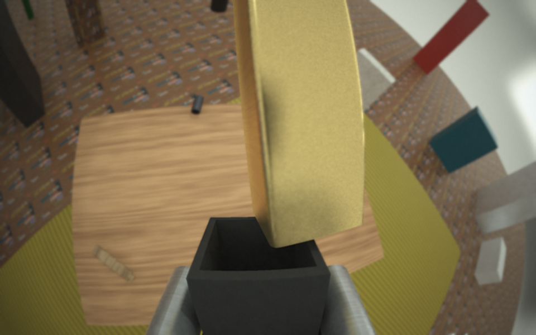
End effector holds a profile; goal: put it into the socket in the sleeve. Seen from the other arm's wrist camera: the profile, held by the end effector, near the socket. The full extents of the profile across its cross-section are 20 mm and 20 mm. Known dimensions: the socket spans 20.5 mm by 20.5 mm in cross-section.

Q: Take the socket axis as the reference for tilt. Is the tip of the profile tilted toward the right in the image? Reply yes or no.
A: yes

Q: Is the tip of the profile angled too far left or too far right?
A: Too far right

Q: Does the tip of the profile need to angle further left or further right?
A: Further left

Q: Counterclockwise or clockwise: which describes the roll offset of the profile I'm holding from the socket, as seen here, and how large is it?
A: Counterclockwise, 10°.

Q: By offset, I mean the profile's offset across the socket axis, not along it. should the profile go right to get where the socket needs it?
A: no

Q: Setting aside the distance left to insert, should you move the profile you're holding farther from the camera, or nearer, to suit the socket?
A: Nearer
